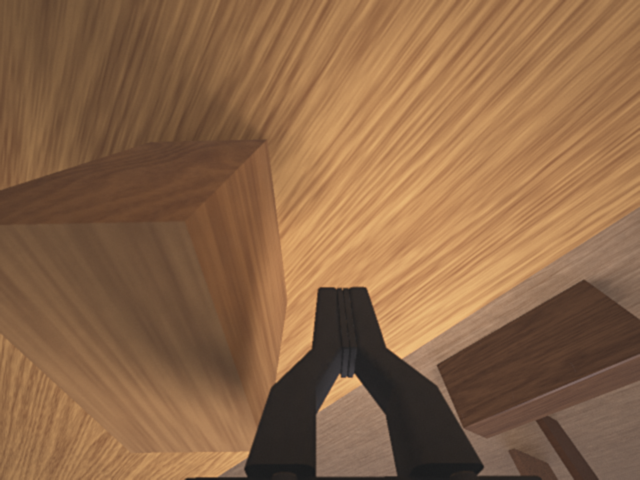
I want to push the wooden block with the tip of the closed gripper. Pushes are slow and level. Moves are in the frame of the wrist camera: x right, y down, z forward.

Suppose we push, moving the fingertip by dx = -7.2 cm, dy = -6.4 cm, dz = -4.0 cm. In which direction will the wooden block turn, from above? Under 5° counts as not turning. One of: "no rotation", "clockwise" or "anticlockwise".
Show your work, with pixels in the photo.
The push goes from (341, 301) to (117, 124).
In the photo, it goes mostly left.
The center of mass is at (203, 285). Projected to the push's height, it's at (199, 292).
The push's line passes above the center of mass.
Pushing left, above the center of mass, turns it counterclockwise.
Answer: anticlockwise
